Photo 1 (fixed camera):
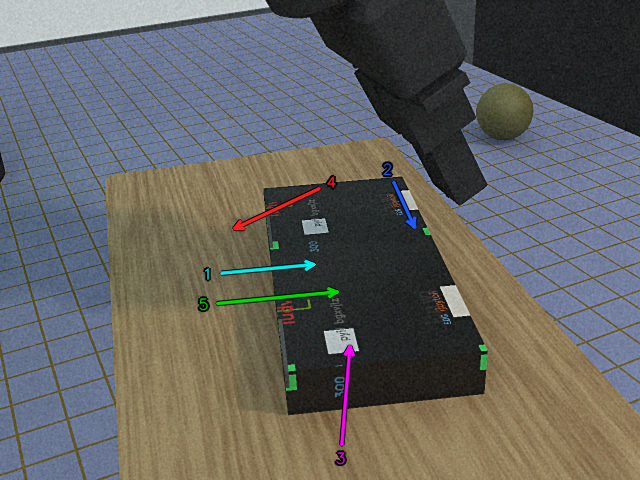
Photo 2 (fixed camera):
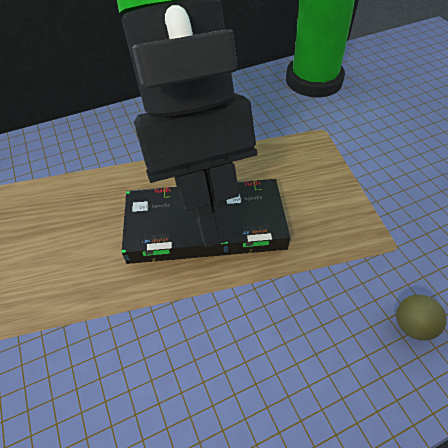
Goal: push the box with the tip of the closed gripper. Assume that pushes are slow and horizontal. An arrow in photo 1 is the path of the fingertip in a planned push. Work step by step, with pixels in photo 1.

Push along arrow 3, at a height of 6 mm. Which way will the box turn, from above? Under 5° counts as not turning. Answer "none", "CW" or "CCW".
Center of mass: (355, 274)
Path: (341, 444) to (349, 346)
The line of the push goes through the center of mass.
That leaves almost no lever to turn it.
Answer: none
